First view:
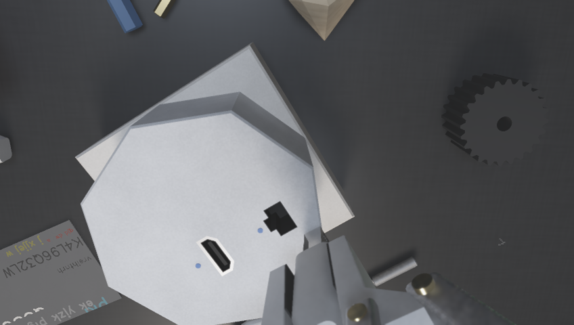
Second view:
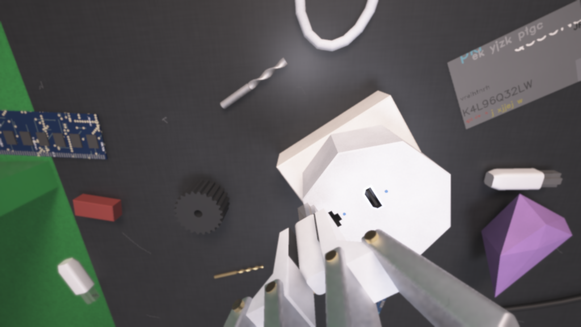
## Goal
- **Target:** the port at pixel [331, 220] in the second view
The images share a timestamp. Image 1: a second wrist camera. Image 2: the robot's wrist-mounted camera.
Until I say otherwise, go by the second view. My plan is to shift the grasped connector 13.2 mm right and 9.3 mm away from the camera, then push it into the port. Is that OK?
No. Swing the grasped connector's rear end 4.7° left, pivoting on its leading end. Then make that move, and guide it straight in.
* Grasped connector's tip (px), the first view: [320, 242]
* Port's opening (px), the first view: [280, 218]
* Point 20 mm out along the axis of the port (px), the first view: [281, 247]
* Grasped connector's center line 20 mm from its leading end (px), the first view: [321, 272]
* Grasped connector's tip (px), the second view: [307, 212]
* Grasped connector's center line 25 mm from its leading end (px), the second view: [313, 240]
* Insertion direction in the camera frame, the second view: [0.04, -0.36, 0.93]
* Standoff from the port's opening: 3.1 mm
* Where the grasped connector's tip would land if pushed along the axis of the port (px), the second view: [307, 209]
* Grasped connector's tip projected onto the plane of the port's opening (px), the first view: [319, 238]
